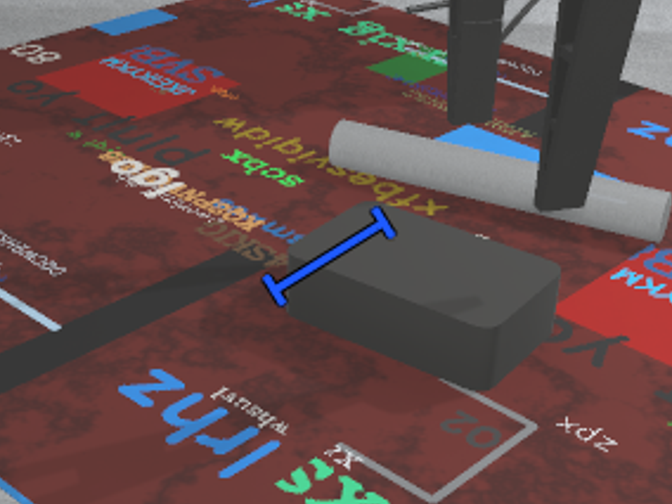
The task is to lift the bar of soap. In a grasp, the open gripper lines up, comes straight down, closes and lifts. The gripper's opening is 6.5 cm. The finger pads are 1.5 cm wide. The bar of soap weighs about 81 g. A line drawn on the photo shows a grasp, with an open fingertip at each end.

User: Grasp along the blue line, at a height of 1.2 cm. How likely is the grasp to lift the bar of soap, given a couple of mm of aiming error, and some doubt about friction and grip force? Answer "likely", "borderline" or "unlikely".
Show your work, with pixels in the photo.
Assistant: Open fingertips: (274, 290) and (383, 222)
Way in: clear.
The fingers overlap it by 1.2 cm from their tips.
Width at the pads: 5.2 cm
Once gripped, the pads press on it head-on.
Weight: about 81 g
Center of mass: (421, 289), 3.8 cm horizontally from the middle of where it's gripped
The pads can hold that.
Answer: likely
